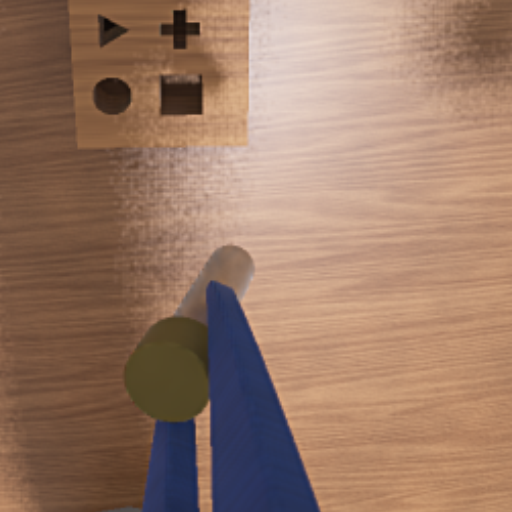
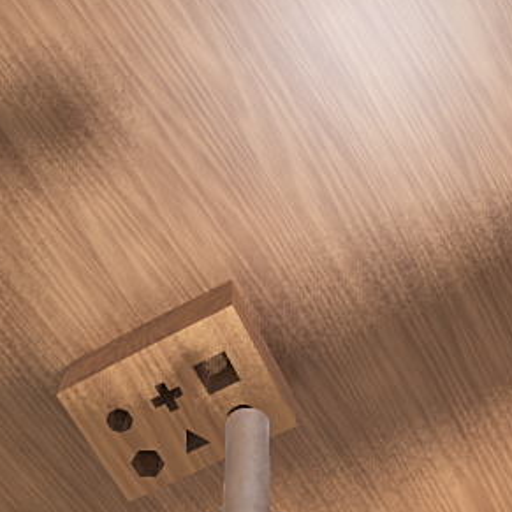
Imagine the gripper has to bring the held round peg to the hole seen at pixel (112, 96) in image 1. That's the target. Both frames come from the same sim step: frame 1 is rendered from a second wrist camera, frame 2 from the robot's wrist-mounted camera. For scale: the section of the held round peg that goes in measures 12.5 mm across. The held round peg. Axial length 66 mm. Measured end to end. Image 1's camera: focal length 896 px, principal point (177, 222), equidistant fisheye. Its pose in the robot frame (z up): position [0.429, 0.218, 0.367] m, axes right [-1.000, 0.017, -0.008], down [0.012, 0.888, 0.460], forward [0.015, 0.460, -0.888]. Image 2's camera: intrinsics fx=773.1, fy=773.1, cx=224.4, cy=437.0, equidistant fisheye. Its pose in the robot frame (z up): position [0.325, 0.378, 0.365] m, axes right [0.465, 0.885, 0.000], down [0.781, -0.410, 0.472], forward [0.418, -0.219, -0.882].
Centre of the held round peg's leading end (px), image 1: (231, 267)
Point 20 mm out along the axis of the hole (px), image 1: (107, 117)
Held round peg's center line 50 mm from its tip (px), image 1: (185, 350)
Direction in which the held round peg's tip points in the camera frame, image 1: [0.25, -0.30, 0.92]
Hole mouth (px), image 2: (243, 419)
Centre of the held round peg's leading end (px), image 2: (247, 423)
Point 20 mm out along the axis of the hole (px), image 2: (244, 442)
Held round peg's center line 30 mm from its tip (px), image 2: (246, 501)
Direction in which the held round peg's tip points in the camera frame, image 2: [0.03, -0.70, 0.71]
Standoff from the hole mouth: 83.7 mm
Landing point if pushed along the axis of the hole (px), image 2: (242, 325)
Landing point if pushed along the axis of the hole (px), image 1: (220, 144)

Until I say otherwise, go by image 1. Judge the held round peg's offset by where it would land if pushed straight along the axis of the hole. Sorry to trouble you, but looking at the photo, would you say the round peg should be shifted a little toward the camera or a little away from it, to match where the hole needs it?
toward

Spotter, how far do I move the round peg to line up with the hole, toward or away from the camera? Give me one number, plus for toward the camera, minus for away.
+15.6 mm

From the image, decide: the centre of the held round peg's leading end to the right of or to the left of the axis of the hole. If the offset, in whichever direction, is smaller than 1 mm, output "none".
Right

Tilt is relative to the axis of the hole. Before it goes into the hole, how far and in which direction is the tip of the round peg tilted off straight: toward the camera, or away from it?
8° away from the camera

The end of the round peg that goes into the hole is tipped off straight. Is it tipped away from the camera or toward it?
away

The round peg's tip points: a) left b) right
b

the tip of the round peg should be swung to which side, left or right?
left
